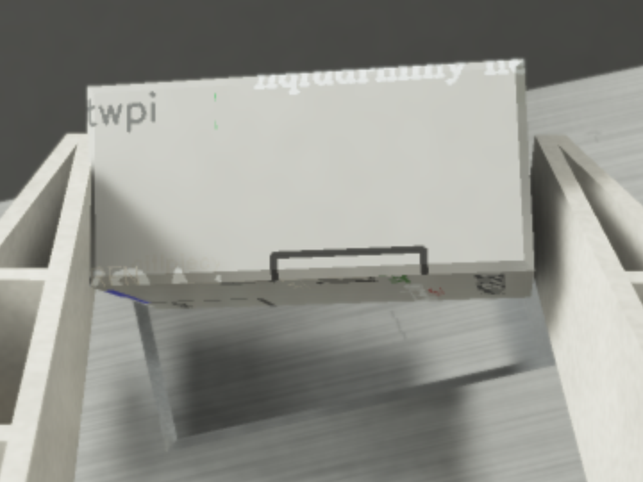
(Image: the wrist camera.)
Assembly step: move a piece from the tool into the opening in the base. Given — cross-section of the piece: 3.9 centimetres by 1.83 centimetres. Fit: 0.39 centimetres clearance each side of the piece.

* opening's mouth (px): (347,286)
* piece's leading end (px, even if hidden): (338,218)
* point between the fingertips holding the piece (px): (313,185)
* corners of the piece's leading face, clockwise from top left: (166,150), (514,131), (521,290), (168,302)
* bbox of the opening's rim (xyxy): [130, 146, 574, 435]
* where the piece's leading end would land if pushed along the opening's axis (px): (327,278)
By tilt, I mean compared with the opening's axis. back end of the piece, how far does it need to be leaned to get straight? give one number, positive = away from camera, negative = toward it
+17°
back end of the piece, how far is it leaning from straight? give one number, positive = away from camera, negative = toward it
-17°
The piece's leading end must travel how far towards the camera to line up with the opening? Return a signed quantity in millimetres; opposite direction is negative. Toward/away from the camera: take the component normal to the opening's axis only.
0
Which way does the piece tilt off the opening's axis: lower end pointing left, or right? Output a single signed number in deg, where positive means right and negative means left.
7
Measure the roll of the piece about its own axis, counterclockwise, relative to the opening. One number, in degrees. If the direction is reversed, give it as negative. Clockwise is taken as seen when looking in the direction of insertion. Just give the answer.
-13
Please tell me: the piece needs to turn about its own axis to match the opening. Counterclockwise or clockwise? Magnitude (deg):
counterclockwise, 13 deg
